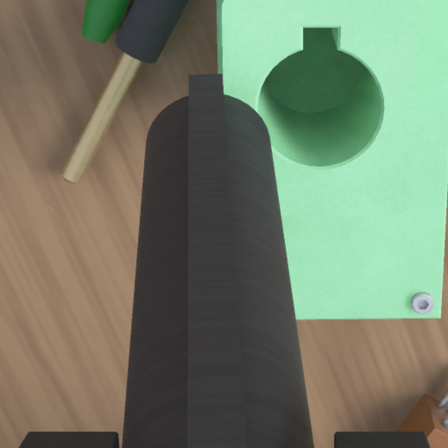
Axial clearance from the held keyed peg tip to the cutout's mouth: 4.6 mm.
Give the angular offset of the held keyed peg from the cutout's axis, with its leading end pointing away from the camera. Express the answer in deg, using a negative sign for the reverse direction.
-13

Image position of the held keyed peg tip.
[208, 147]

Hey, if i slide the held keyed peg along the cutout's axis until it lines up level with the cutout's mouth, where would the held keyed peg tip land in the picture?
[210, 139]

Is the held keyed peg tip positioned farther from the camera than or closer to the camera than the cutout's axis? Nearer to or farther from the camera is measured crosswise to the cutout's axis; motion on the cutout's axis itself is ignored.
Farther

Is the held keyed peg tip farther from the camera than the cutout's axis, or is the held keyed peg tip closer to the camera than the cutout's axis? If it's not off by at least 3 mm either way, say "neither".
Farther

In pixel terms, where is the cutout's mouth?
[319, 108]

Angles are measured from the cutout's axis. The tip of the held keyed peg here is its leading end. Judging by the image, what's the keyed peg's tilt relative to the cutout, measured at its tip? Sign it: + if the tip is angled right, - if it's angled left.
-5°

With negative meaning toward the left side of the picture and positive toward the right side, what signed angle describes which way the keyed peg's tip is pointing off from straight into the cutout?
-5°
